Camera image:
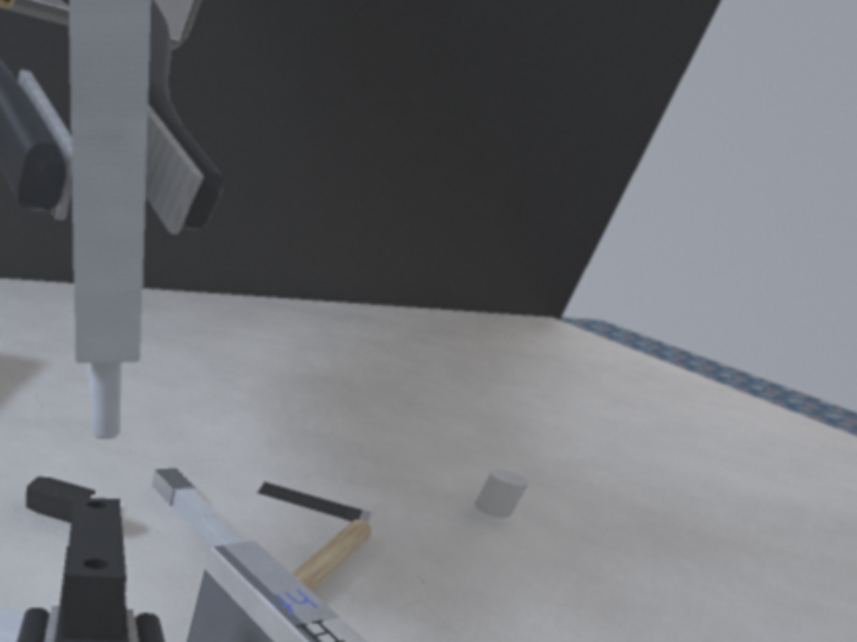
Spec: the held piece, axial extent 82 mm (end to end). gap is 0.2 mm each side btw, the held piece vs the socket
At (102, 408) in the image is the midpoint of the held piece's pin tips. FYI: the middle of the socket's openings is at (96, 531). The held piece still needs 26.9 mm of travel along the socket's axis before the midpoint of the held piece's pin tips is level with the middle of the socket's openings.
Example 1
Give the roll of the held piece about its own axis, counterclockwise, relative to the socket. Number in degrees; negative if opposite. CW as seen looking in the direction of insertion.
+2

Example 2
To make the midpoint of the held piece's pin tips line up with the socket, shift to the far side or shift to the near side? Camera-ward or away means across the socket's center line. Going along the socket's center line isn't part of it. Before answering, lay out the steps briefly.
Tip at (102, 408), socket at (96, 531)
Gap along the axis ≈ 26.9 mm
Pushed straight in, it lands at (94, 545)
Its miss has a component of 14.3 px to the near side
Scale that way ≈ 1.74 px/mm
Offset = 14.3 / 1.74 = 8.2 mm
So: far side

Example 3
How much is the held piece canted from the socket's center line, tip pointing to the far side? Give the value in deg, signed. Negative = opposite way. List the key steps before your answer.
Tip at (102, 408)
50 mm back along its center line: (102, 60)
If it were straight, that would be at (120, 66)
The difference has a component of 7.1 px to the near side
At about 1.97 px/mm, that's 7.1 / 1.97 = 3.6 mm
Its tail end leans asin(3.6 / 50) = 4° that way, so its tip points to the far side
So: +4

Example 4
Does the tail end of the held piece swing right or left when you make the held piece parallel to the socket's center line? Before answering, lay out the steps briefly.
Tip at (102, 408)
50 mm back along its center line: (102, 60)
If it were straight, that would be at (120, 66)
The difference has a component of 17.7 px left
At about 6.8 px/mm, that's 17.7 / 6.8 = 2.6 mm
Its tail end leans asin(2.6 / 50) = 3° that way, so its tip points right
So: right

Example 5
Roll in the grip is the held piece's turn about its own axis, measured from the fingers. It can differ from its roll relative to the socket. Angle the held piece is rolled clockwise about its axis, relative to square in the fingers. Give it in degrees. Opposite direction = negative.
+26
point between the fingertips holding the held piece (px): (130, 198)
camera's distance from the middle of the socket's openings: 14.0 cm
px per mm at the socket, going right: 4.7
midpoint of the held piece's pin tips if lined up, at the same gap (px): (103, 400)
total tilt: 5°
